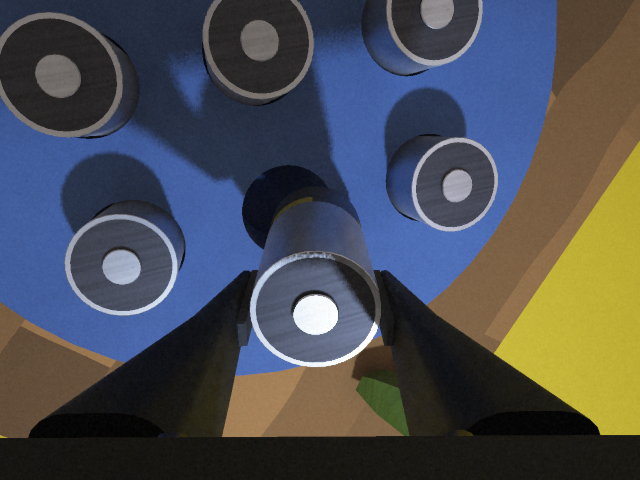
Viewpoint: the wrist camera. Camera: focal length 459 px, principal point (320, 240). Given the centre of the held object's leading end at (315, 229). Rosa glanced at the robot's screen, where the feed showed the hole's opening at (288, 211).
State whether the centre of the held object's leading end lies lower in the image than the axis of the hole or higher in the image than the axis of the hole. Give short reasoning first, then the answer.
Tip at (315, 229), hole at (288, 211)
Gap along the axis ≈ 6.3 mm
Pushed straight in, it lands at (312, 225)
Its miss has a component of 15.0 px down in the image
Scale that way ≈ 2.58 px/mm
Offset = 15.0 / 2.58 = 5.8 mm
=> lower

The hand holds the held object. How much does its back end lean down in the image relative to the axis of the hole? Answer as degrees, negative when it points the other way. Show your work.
Tip at (315, 229)
50 mm back along its center line: (315, 291)
If it were straight, that would be at (353, 267)
The difference has a component of 23.3 px down in the image
At about 3.53 px/mm, that's 23.3 / 3.53 = 6.6 mm
Its back end leans asin(6.6 / 50) = 8° that way, so its tip points up in the image
=> 8

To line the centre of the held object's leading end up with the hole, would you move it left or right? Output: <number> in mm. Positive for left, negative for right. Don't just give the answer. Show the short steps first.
Tip at (315, 229), hole at (288, 211)
Gap along the axis ≈ 6.3 mm
Pushed straight in, it lands at (312, 225)
Its miss has a component of 23.6 px right
Scale that way ≈ 2.59 px/mm
Offset = 23.6 / 2.59 = 9.1 mm
=> 9.1
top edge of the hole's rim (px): (287, 165)
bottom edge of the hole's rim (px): (289, 255)
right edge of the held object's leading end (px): (359, 230)
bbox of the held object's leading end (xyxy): [271, 186, 359, 269]
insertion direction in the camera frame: [-0.21, -0.23, 0.95]
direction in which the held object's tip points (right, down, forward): [-0.01, -0.36, 0.93]
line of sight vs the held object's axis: 20 degrees
